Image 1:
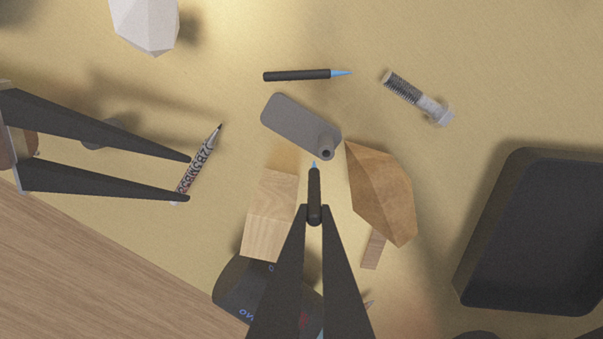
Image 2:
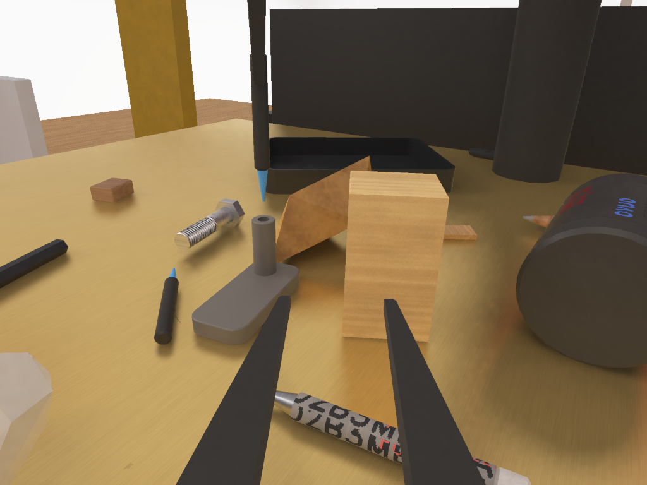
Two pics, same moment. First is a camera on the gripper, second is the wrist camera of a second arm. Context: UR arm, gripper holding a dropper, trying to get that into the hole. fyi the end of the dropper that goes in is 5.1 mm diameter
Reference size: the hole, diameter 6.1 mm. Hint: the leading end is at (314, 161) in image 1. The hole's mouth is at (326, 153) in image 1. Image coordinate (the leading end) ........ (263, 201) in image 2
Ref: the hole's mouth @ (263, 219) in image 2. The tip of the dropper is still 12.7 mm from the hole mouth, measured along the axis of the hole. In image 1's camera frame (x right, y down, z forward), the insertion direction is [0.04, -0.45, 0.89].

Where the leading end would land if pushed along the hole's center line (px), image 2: (264, 225)
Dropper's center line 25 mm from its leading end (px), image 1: (314, 178)
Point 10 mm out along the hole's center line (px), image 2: (262, 200)
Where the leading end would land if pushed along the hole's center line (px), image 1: (314, 153)
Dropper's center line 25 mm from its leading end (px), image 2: (261, 150)
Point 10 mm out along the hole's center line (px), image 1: (326, 159)

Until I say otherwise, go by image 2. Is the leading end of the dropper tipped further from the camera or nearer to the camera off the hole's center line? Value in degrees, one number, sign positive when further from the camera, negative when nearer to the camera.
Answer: -1.0

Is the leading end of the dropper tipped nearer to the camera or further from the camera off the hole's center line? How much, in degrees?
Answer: 1.0° nearer
